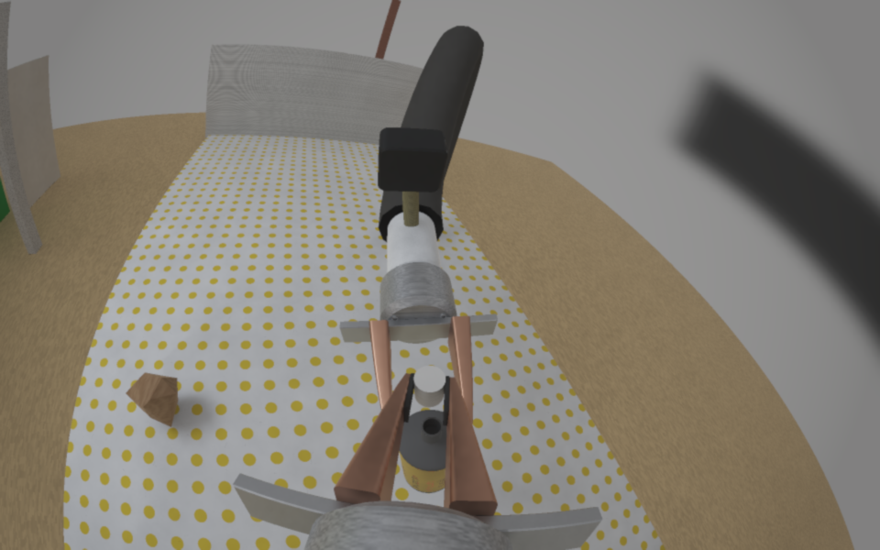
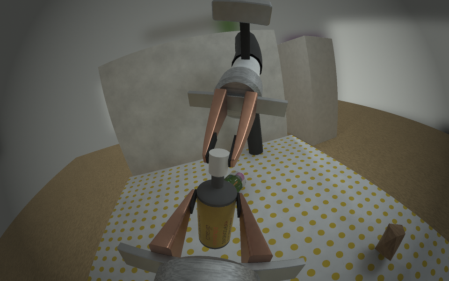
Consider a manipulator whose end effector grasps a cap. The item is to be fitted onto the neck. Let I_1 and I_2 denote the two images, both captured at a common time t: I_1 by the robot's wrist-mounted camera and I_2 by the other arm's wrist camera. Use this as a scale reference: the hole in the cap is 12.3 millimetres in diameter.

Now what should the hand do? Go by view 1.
Shift the cap 2.4 mm right and 13.6 mm closer to the camera. Then push it straight on.
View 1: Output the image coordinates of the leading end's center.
(429, 394)
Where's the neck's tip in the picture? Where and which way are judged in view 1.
(431, 426)
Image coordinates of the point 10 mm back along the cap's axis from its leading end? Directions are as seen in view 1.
(429, 385)
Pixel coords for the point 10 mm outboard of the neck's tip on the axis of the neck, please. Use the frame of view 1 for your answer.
(432, 419)
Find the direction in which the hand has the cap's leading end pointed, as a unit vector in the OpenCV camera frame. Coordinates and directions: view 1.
[-0.05, 0.75, 0.66]
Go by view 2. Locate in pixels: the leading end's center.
(218, 171)
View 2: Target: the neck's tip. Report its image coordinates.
(218, 174)
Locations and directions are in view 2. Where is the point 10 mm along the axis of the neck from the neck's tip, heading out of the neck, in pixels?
(218, 164)
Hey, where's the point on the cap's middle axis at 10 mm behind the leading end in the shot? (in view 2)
(218, 160)
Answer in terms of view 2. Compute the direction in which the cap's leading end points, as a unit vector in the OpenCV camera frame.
[-0.07, 0.93, 0.36]
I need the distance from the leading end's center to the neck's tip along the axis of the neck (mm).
11.0
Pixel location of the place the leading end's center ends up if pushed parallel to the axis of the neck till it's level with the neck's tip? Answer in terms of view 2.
(217, 183)
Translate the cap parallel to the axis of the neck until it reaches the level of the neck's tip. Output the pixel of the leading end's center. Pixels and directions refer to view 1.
(428, 403)
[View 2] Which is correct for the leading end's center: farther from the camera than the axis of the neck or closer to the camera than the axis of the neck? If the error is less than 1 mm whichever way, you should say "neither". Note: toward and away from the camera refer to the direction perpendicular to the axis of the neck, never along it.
Closer
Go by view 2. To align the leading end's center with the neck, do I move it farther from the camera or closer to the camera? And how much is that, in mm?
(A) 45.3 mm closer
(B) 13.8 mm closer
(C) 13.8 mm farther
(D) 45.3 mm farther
C
